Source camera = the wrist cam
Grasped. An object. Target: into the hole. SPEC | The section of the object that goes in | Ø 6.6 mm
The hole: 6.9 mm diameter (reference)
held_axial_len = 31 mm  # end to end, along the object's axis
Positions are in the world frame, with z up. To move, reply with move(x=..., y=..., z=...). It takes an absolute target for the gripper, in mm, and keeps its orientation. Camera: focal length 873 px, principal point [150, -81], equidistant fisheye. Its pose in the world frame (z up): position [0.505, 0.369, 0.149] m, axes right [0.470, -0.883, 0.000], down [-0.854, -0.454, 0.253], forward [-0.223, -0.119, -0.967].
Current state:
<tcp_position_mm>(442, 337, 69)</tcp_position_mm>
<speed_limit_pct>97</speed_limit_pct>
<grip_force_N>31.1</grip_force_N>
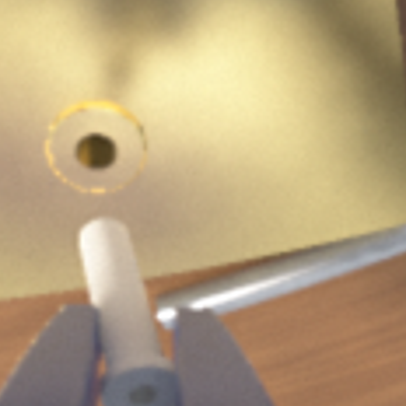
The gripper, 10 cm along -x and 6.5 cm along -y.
move(x=342, y=272, z=69)
